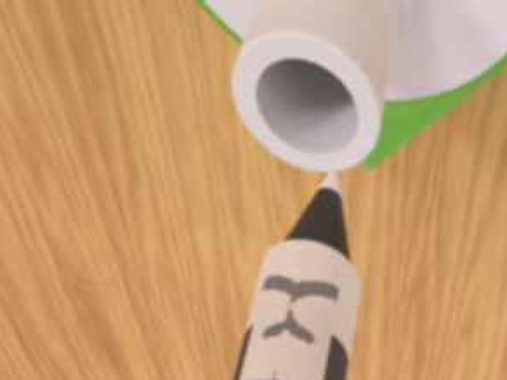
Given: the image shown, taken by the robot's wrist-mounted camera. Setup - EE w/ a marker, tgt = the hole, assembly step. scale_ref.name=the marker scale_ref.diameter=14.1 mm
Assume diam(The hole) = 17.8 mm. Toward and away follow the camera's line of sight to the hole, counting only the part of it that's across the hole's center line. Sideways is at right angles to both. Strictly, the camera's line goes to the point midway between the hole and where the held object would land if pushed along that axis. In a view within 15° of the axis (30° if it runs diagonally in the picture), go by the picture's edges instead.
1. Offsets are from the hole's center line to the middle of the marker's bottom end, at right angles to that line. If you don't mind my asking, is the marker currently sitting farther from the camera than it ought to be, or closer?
closer
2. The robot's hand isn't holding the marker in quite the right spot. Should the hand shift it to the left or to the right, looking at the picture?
It should shift it to the left.
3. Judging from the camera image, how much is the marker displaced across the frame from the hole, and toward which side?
6 mm toward the right
